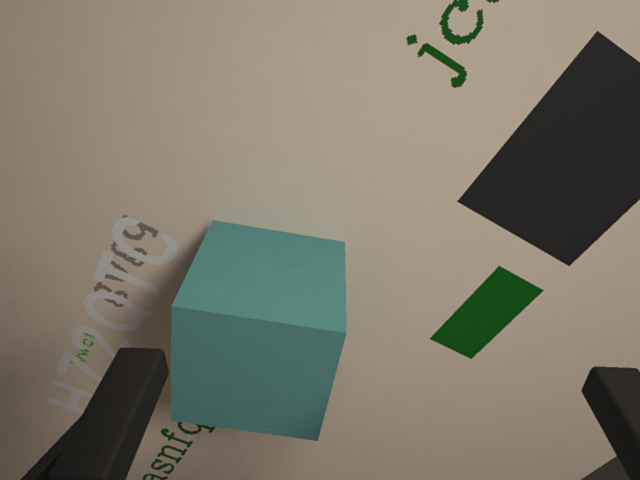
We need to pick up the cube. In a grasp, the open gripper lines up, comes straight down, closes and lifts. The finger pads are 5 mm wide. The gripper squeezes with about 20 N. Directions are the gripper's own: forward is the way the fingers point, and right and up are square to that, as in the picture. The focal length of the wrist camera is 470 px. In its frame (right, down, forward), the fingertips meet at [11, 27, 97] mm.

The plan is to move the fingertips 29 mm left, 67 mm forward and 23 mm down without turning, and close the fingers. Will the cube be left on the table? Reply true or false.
true

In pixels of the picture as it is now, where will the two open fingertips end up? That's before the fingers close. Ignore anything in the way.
[156, 265] and [398, 274]

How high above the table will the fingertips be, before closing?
27 mm

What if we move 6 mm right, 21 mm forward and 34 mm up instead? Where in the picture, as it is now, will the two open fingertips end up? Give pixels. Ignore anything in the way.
[205, 171] and [623, 185]

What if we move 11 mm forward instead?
[182, 325] and [562, 340]

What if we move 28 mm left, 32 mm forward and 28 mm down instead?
[123, 345] and [411, 356]
